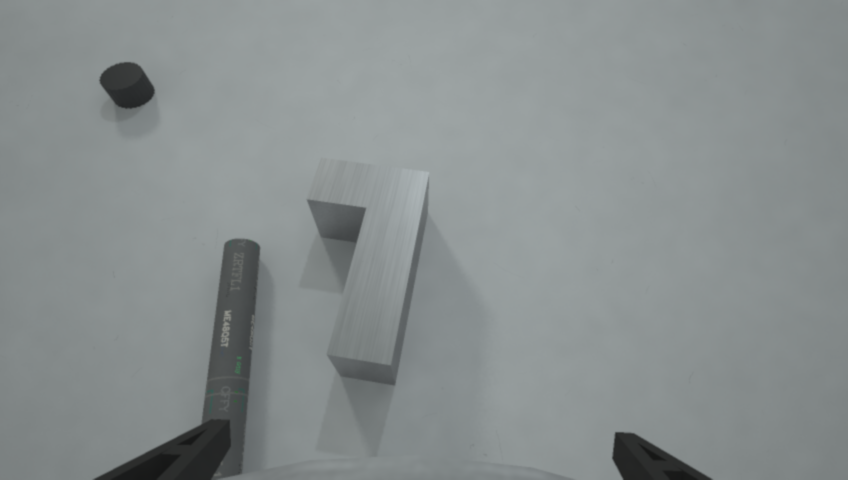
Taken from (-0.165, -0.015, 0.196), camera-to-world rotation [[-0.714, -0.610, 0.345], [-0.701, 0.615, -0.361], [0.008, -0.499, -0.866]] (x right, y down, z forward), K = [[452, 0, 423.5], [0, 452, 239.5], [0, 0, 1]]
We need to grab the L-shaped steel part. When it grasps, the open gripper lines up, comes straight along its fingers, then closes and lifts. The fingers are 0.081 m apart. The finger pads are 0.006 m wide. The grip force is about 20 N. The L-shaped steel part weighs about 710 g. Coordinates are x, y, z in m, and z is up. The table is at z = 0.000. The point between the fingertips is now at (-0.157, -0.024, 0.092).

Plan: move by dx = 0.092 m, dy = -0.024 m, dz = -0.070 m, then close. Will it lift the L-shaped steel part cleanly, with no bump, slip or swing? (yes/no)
no

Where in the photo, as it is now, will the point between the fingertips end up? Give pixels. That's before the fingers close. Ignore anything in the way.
(309, 254)

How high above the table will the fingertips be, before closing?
0.022 m

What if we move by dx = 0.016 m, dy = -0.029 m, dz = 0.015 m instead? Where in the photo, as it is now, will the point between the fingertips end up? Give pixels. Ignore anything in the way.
(462, 273)

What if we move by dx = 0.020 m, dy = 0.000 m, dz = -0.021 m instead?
(368, 391)
